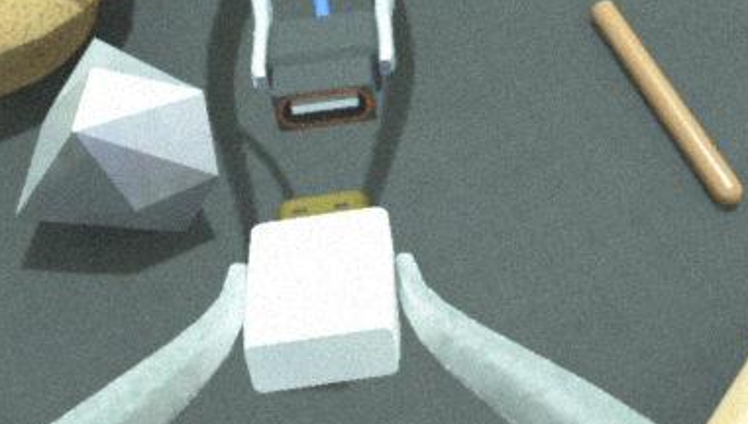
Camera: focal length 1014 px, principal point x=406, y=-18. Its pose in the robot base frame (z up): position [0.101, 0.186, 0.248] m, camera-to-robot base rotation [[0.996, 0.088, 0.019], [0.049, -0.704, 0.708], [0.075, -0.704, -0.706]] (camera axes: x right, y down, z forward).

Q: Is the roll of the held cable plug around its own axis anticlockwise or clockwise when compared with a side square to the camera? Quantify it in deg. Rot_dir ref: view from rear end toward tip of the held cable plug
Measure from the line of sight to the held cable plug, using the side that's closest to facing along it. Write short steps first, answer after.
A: Across its tip, its midline runs from x=278, y=214 to x=368, y=201
Square to the camera, that would run from x=277, y=209 to x=368, y=207
So it's rolled about 9° anticlockwise
So: 9° anticlockwise
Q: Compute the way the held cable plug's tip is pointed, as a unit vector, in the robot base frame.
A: [-0.09, 0.95, -0.31]
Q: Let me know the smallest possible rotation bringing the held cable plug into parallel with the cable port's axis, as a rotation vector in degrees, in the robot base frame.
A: [6, 1, 0]
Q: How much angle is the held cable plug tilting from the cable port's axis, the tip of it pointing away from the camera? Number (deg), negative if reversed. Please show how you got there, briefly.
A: If it were straight, the held cable plug would be seen about 46° from end-on
It's seen about 40° from end-on
Its rear end leans 46 - 40 = 6° nearer to the camera, so its tip points further from the camera
So: 6
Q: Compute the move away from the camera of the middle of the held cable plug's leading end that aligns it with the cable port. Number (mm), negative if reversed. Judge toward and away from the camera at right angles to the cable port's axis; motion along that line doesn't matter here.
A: -0.2
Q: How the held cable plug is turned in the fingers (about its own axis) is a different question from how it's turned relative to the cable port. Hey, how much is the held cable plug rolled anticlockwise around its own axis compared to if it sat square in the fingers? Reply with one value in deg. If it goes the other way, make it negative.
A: 8
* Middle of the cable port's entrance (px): x=324, y=108
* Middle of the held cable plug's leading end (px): x=323, y=208
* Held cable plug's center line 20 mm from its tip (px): x=322, y=292
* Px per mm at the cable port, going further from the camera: 4.0
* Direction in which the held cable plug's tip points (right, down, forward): [-0.07, -0.46, 0.89]
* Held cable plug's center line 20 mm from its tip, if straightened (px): x=323, y=302
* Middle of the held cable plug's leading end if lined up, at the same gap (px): x=325, y=207
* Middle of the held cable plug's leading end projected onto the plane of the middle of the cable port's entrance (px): x=323, y=109
